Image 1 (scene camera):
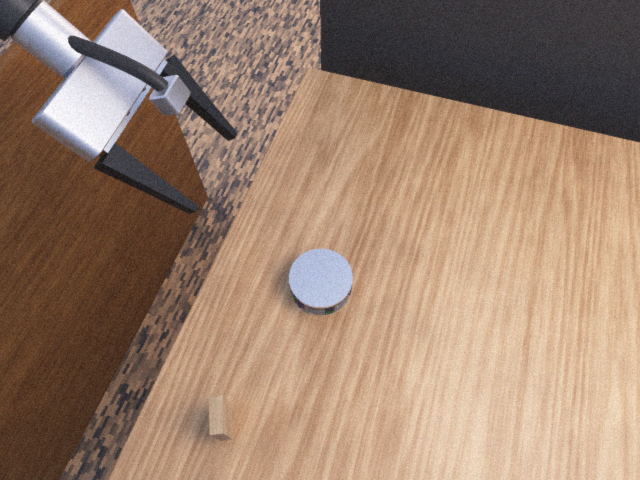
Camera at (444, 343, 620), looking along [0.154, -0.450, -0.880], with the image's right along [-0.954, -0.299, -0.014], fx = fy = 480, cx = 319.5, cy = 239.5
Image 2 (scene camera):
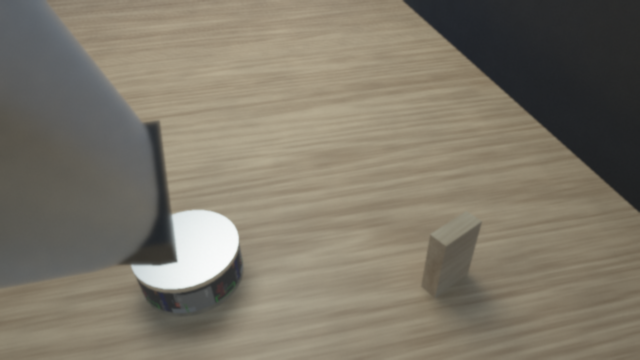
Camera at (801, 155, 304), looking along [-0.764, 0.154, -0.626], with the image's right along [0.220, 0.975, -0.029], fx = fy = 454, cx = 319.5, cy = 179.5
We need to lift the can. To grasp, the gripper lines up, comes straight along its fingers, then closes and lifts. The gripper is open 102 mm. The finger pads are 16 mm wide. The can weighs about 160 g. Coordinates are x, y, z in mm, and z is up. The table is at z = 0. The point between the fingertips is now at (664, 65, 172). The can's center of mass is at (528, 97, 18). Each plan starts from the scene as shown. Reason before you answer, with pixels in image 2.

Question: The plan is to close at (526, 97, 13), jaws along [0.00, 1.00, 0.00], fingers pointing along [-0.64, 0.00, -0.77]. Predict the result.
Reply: Open fingertips: (128, 273) and (251, 250)
Their height above the table: 13 mm
Way in: clear.
The fingers overlap it by 35 mm from their tips.
Width at the pads: 84 mm
Once gripped, the pads press on it head-on.
Weight: about 160 g
Center of mass: (189, 260)
The pads can hold that.
Answer: It's held firmly, and lifts cleanly.

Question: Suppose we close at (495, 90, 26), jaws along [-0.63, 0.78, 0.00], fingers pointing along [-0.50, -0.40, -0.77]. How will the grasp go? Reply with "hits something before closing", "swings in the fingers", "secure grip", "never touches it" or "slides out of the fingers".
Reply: Open fingertips: (129, 262) and (223, 196)
Their height above the table: 26 mm
Way in: a finger hits the can at (132, 268).
Answer: hits something before closing

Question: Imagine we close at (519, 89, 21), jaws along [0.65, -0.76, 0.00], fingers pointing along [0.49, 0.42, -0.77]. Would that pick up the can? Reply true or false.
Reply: Open fingertips: (127, 291) and (223, 216)
Their height above the table: 21 mm
Way in: clear.
The fingers overlap it by 24 mm from their tips.
Width at the pads: 82 mm
Once gripped, the pads press on it about 10° from head-on.
Weight: about 160 g
Center of mass: (189, 260)
The pads can hold that.
Answer: true

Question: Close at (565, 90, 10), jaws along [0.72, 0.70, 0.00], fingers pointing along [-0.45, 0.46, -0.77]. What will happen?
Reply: Open fingertips: (140, 275) and (232, 334)
Their height above the table: 10 mm
Way in: a finger hits the can at (136, 266).
Answer: A finger hits the can on the way in.

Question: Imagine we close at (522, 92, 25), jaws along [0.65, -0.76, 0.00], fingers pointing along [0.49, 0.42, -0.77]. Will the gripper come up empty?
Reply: Open fingertips: (129, 290) and (226, 215)
Their height above the table: 25 mm
Way in: clear.
The fingers overlap it by 20 mm from their tips.
Width at the pads: 83 mm
Once gripped, the pads press on it about 5° from head-on.
Weight: about 160 g
Center of mass: (189, 260)
The pads can hold that.
Answer: No
